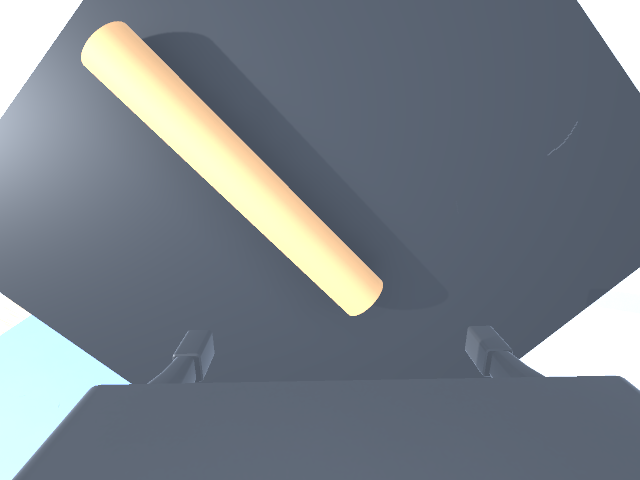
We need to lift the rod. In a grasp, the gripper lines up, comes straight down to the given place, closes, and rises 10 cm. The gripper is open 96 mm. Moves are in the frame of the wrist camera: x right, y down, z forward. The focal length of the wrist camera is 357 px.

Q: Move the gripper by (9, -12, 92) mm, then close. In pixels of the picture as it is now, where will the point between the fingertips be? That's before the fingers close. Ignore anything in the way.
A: (345, 281)

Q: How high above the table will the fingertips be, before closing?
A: 27 mm

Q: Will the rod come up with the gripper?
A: No

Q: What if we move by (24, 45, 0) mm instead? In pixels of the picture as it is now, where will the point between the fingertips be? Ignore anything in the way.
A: (404, 458)

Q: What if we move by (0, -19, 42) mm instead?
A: (335, 278)

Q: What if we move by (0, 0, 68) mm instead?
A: (333, 306)

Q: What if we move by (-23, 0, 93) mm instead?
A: (296, 299)
